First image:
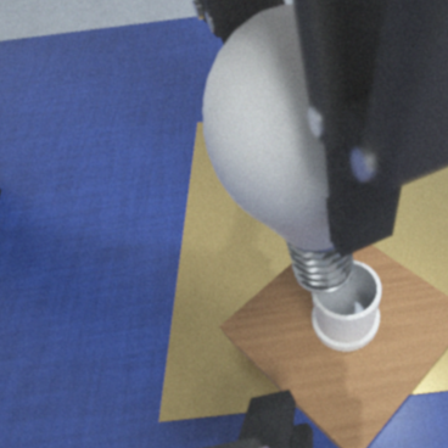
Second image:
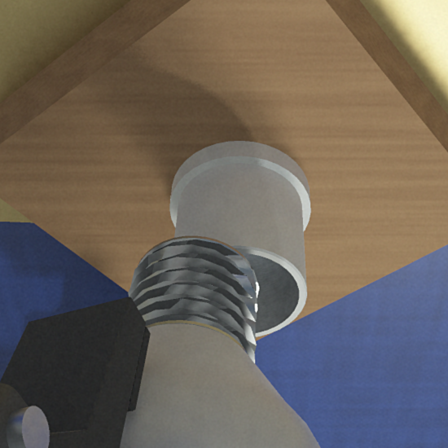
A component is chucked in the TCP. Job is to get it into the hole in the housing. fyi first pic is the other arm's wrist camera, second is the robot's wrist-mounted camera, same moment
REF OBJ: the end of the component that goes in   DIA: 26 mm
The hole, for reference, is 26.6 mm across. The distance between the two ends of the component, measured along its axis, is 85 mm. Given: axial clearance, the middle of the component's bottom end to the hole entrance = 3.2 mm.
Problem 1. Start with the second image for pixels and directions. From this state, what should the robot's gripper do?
Swing the component's rear end 7.1° further from the camera, pivoting on its leading end. Move the component 8.9 mm to the right and 7.3 mm further from the camera. Then push it straight in.
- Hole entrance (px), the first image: (346, 287)
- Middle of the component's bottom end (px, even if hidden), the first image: (324, 271)
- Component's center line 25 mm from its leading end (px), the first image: (318, 226)
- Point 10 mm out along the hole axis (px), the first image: (346, 275)
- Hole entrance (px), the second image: (237, 295)
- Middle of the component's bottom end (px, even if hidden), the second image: (196, 282)
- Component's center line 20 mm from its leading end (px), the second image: (186, 352)
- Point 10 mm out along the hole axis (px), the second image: (236, 332)
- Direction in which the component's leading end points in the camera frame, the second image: [0.01, -0.57, 0.82]
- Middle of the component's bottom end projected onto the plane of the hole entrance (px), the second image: (197, 270)
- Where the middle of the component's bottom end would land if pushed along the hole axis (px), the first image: (324, 275)
